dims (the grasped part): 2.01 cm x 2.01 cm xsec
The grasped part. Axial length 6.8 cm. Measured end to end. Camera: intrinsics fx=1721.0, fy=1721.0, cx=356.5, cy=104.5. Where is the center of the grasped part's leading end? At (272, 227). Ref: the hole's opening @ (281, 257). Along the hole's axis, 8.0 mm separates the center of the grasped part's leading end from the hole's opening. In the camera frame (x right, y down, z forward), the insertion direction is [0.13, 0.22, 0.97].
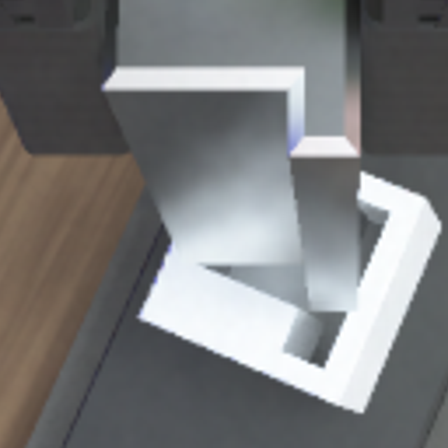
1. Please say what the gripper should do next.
Tilt the grasped part's rear end 7.7° left and 4.7° down in the image, pivoting on its tip. Roll it 23.8° clockwise, as seen from its rear end. Shift the grasped part 2.5 mm down in the image. Then slide it straight in.
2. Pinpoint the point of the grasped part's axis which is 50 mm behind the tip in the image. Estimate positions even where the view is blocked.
(245, 96)
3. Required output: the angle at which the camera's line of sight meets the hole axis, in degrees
12.7°
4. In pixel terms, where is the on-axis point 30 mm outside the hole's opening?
(229, 219)
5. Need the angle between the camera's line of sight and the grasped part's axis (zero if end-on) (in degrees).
13.6°
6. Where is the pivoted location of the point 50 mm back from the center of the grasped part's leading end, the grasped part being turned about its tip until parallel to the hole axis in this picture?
(168, 142)
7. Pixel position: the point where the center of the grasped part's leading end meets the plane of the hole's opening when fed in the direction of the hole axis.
(284, 237)
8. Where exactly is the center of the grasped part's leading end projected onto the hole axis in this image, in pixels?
(268, 248)
